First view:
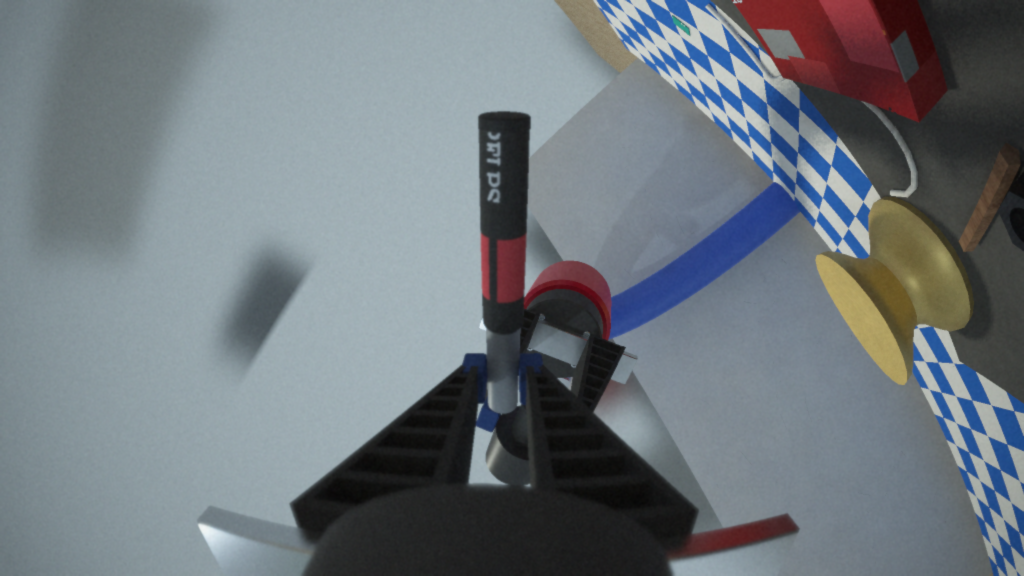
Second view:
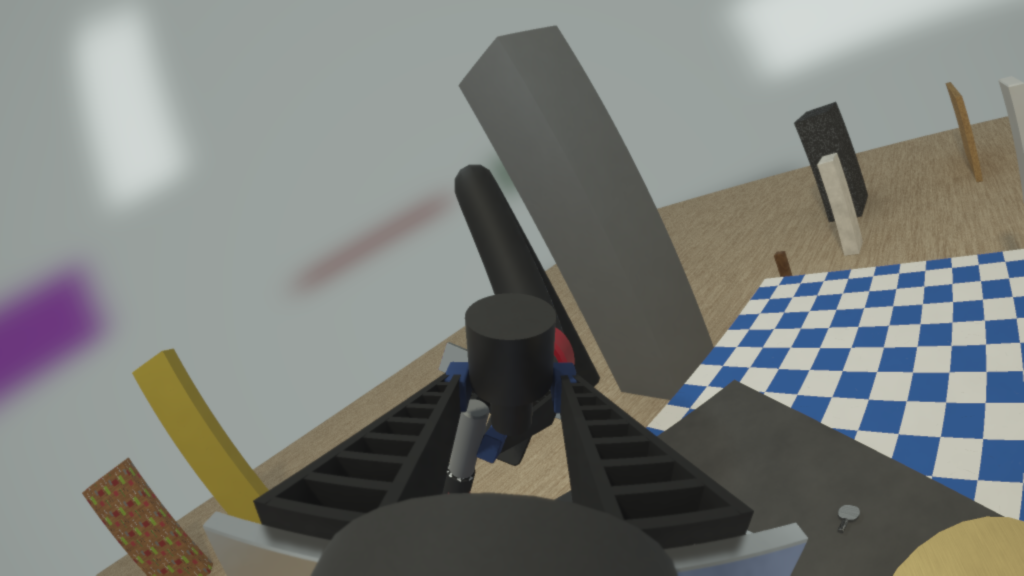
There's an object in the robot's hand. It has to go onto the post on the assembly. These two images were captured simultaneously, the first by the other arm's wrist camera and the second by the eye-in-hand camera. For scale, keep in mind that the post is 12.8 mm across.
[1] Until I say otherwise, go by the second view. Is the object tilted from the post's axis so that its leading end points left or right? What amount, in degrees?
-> 13 degrees right

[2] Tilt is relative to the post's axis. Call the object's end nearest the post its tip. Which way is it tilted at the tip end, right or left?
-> right

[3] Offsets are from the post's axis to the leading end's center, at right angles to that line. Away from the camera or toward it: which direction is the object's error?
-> Toward the camera.

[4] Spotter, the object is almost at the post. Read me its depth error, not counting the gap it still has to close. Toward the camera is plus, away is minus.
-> +5.4 mm

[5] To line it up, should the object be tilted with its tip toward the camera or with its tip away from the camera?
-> Tilt it 3° with its tip toward the camera.
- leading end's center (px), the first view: [542, 403]
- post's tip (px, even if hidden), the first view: [503, 403]
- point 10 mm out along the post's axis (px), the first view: [503, 418]
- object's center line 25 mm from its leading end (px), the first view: [528, 433]
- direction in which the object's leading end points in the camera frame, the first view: [0.22, -0.77, -0.60]
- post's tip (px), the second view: [475, 407]
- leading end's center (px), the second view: [511, 421]
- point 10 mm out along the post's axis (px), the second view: [479, 391]
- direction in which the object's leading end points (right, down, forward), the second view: [0.01, 0.89, 0.45]
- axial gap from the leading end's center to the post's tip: 2.5 mm
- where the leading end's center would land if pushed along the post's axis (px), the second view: [510, 425]
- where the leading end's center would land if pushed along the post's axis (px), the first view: [542, 400]

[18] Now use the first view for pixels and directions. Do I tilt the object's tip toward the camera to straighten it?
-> No.

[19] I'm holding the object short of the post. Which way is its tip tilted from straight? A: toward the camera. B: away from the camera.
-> A
